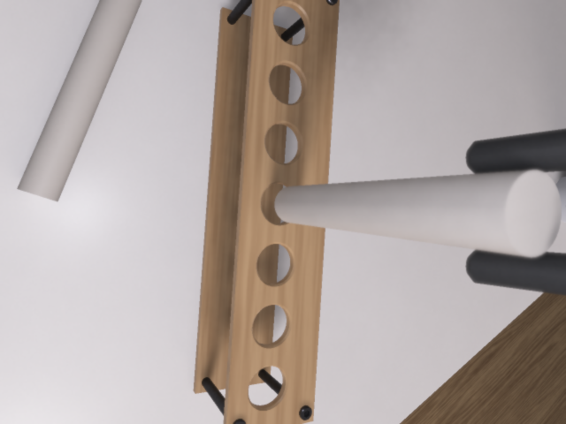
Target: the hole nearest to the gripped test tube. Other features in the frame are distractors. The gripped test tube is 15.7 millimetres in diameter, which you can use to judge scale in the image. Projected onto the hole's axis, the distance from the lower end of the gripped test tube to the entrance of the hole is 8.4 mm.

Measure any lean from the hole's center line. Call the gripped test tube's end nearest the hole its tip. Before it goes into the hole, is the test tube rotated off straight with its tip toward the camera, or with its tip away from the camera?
It's rotated with its tip away from the camera.
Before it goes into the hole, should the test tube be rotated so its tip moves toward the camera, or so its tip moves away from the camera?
It should be rotated so its tip moves toward the camera.
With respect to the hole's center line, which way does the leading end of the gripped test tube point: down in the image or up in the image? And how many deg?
up, 1°
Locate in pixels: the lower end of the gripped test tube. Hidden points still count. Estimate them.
(290, 204)
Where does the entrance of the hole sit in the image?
(280, 203)
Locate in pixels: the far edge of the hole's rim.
(298, 203)
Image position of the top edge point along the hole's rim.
(279, 182)
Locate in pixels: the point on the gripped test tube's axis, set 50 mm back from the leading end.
(358, 207)
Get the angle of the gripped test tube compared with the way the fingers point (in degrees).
17°
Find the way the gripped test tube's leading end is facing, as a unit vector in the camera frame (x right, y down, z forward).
[-0.40, -0.03, 0.91]
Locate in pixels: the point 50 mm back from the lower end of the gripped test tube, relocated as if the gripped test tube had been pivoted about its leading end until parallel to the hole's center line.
(368, 203)
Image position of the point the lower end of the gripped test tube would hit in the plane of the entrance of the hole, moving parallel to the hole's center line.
(281, 204)
